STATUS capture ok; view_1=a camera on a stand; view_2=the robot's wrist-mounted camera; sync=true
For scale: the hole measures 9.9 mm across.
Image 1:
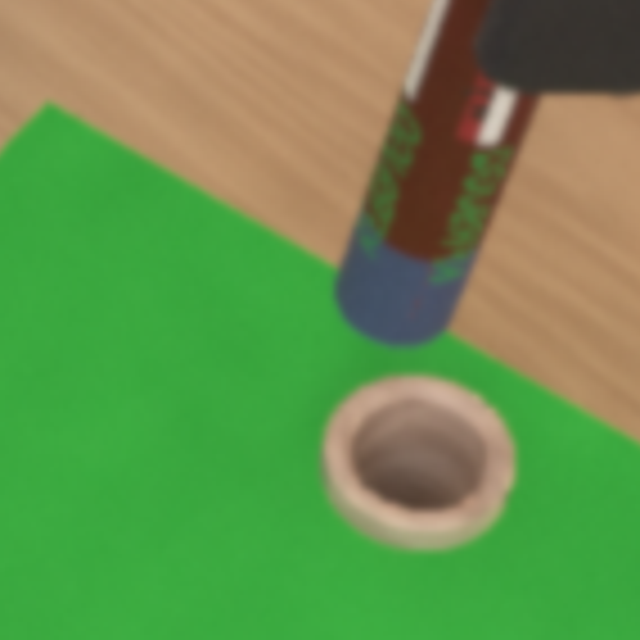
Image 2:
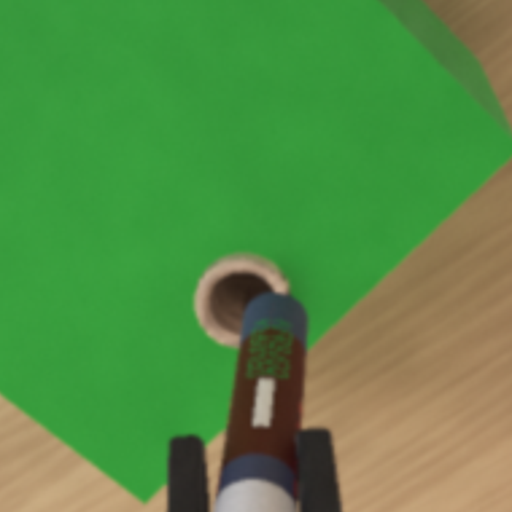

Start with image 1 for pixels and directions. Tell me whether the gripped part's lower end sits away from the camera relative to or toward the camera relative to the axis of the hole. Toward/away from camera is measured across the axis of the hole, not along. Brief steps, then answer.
Image 1: tip at (390, 307), hole at (420, 449)
Image 2: tip at (276, 317), hole at (242, 306)
Let g be the gap along the axis, d the offset away from image 1's camera, and s the offset to the right in image 1
s ≈ -4.4 mm
In image 1 it looks 9.1 mm out along the axis: 0.6 g + 0.8 d + 0.01 s = 9.1
In image 2 it looks 4.7 mm across the axis (right is positive): 0.98 d - 0.22 s = 4.7
Solving: g = 10.2 mm, d = 3.8 mm
Final answer: Away

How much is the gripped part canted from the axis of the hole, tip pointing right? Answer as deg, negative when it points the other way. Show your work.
Tip at (390, 307)
20 mm back along its center line: (461, 119)
If it were straight, that would be at (434, 116)
The difference has a component of 26.3 px right
At about 15.31 px/mm, that's 26.3 / 15.31 = 1.7 mm
Its back end leans asin(1.7 / 20) = 5° that way, so its tip points left
Final answer: -5
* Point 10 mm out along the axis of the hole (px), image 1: (442, 364)
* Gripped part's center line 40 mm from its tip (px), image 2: (256, 496)
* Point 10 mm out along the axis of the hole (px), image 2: (238, 335)
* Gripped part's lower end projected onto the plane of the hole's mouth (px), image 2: (278, 288)
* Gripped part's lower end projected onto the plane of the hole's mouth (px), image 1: (370, 394)
